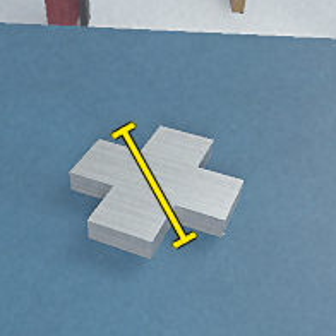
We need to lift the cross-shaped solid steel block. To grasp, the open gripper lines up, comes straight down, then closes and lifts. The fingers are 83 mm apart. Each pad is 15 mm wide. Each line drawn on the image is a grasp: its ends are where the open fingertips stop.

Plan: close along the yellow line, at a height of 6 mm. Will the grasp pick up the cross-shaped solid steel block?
Yes
